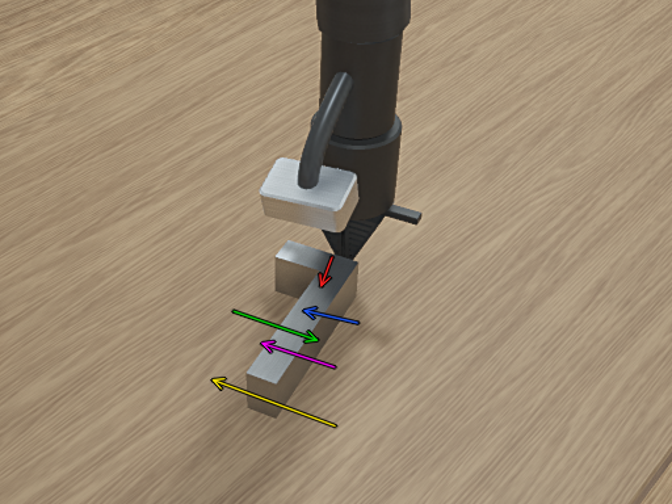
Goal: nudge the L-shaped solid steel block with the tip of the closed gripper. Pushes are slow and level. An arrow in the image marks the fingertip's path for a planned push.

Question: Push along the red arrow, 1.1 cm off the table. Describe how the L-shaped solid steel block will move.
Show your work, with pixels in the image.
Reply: The push goes from (332, 257) to (321, 285).
In the image, it goes mostly down.
The center of mass is at (304, 318). Projected to the push's height, it's at (304, 324).
The push's line passes through the center of mass.
Pushing down, through the center of mass, slides it with almost no turn.
Answer: It slides along with almost no turn.
